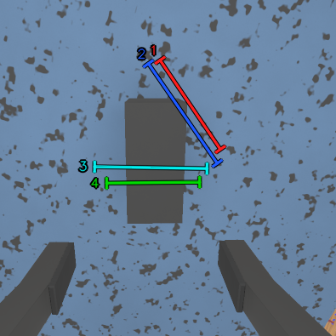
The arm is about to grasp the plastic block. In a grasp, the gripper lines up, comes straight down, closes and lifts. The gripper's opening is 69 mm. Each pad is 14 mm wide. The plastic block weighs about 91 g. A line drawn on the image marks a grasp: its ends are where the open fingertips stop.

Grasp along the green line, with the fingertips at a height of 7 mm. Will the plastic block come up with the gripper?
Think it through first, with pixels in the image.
Open fingertips: (106, 183) and (199, 182)
Way in: clear.
The fingers overlap it by 31 mm from their tips.
Width at the pads: 35 mm
Once gripped, the pads press on it head-on.
Weight: about 91 g
Center of mass: (154, 157), 23 mm horizontally from the middle of where it's gripped
The pads can hold that.
Answer: Yes
